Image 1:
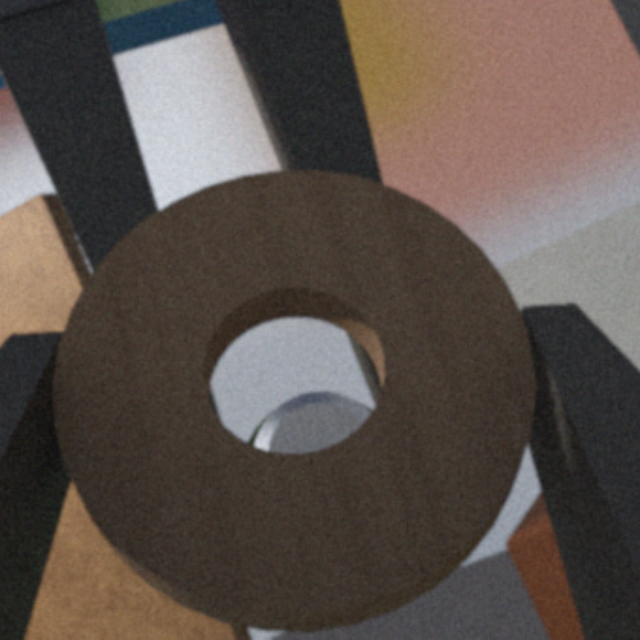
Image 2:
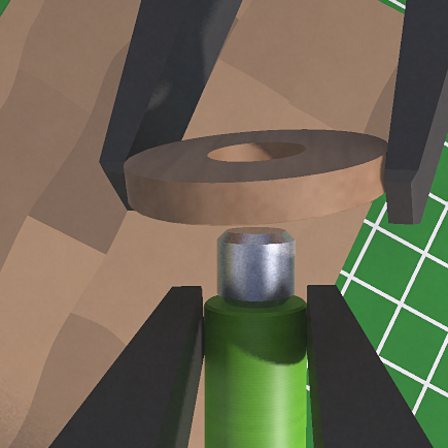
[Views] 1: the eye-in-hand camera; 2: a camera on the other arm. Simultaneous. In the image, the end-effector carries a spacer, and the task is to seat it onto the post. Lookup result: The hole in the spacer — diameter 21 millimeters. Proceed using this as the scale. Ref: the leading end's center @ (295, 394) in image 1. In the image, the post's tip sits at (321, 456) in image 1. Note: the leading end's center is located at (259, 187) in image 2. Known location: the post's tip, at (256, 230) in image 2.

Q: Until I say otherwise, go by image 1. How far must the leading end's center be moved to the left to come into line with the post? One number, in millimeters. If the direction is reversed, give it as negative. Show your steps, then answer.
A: Leading end at (295, 394), post at (321, 456)
Gap along the axis ≈ 10.1 mm
Pushed straight on, it lands at (298, 411)
Its miss has a component of 22.5 px to the left
Scale that way ≈ 7.8 px/mm
Offset = 22.5 / 7.8 = 2.9 mm
Answer: -2.9
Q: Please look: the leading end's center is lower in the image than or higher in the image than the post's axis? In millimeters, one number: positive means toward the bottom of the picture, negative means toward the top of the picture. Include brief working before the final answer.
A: Leading end at (295, 394), post at (321, 456)
Gap along the axis ≈ 10.1 mm
Pushed straight on, it lands at (298, 411)
Its miss has a component of 44.3 px toward the top of the picture
Scale that way ≈ 7.84 px/mm
Offset = 44.3 / 7.84 = 5.7 mm
Answer: -5.7
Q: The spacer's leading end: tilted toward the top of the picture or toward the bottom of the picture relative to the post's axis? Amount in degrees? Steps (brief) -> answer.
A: Leading end at (295, 394)
10 mm back along its center line: (293, 358)
If it were straight, that would be at (292, 375)
The difference has a component of 17.4 px toward the top of the picture
At about 8.64 px/mm, that's 17.4 / 8.64 = 2.0 mm
Its back end leans asin(2.0 / 10) = 12° that way, so its leading end points toward the bottom of the picture
Answer: 12° down
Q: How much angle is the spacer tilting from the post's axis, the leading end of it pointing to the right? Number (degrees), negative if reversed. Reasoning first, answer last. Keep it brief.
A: Leading end at (295, 394)
10 mm back along its center line: (293, 358)
If it were straight, that would be at (292, 375)
The difference has a component of 0.6 px to the right
At about 8.78 px/mm, that's 0.6 / 8.78 = 0.1 mm
Its back end leans asin(0.1 / 10) = 1° that way, so its leading end points to the left
Answer: -1
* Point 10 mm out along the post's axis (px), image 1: (319, 441)
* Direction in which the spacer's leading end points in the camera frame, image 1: [0.02, 0.56, 0.83]
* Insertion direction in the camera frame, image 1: [0.03, 0.38, 0.93]
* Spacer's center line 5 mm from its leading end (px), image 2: (257, 164)
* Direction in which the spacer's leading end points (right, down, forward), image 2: [0.07, 0.96, 0.26]
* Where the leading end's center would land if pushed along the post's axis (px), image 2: (259, 233)
